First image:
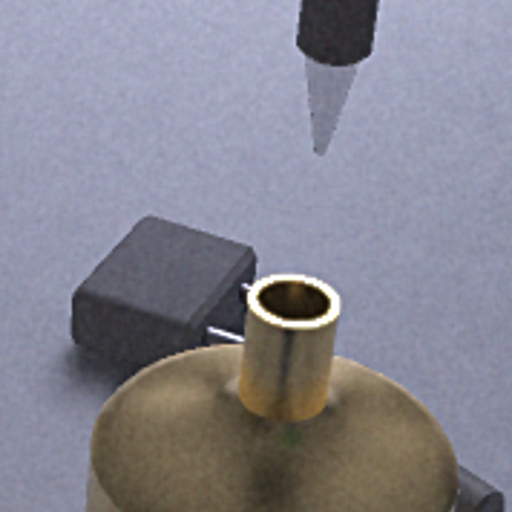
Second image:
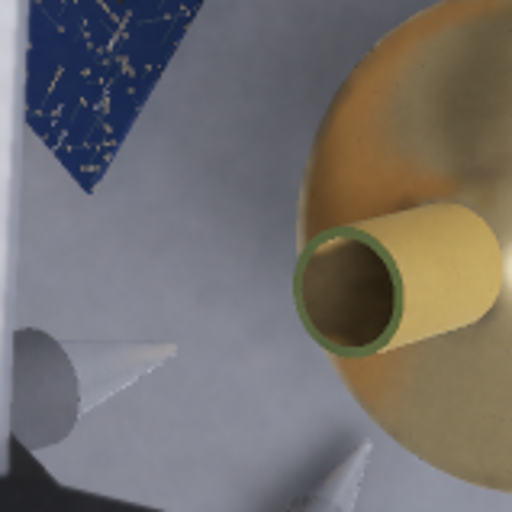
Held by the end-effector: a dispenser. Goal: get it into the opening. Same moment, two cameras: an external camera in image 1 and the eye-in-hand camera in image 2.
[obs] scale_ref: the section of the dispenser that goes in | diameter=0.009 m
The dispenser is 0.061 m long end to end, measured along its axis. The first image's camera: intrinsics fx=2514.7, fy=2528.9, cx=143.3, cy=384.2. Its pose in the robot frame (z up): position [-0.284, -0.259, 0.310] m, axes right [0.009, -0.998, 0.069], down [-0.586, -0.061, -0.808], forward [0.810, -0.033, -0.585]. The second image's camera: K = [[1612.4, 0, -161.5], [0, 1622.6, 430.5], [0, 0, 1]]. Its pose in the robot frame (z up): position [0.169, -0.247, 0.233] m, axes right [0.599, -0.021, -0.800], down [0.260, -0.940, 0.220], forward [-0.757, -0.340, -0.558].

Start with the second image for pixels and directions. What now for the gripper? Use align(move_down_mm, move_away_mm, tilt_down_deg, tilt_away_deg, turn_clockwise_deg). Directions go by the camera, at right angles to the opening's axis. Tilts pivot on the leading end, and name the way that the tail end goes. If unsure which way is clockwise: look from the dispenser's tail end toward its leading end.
align(-0.6, -1.1, 0, 0, 0)
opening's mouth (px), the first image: (294, 300)
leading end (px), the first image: (319, 152)
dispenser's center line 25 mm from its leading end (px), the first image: (338, 10)
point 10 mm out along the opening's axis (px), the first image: (300, 249)
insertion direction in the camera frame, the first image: [-0.07, 0.81, 0.59]
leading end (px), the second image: (169, 348)
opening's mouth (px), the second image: (347, 292)
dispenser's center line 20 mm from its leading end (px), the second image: (29, 388)
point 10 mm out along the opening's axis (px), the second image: (290, 308)
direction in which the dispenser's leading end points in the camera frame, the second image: [0.80, -0.22, 0.56]
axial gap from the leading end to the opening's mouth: 29 mm
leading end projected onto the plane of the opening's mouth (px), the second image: (341, 300)
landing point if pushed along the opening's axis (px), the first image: (300, 303)
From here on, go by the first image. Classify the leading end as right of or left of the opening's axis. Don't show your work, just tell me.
right
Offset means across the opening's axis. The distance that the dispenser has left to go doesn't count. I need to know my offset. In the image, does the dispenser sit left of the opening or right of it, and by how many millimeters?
Right of it, 1 mm
